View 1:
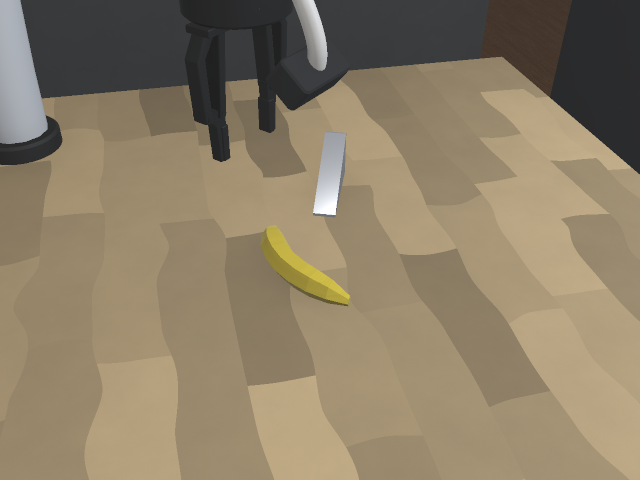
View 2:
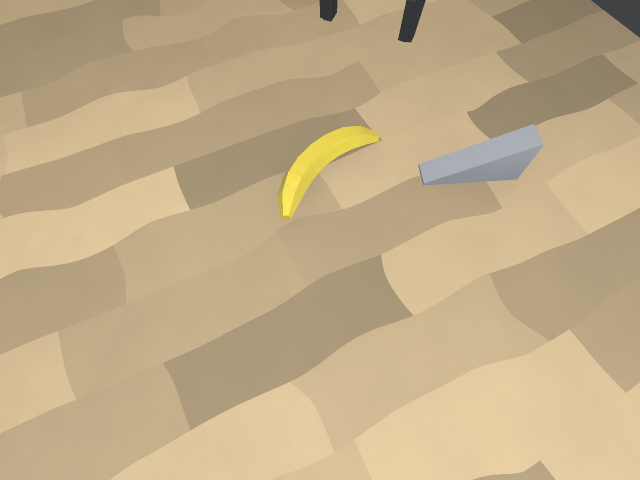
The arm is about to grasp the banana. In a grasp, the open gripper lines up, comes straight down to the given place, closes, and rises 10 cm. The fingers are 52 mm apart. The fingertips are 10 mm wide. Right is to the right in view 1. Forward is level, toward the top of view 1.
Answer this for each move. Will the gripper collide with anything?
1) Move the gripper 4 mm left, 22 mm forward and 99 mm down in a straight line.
No
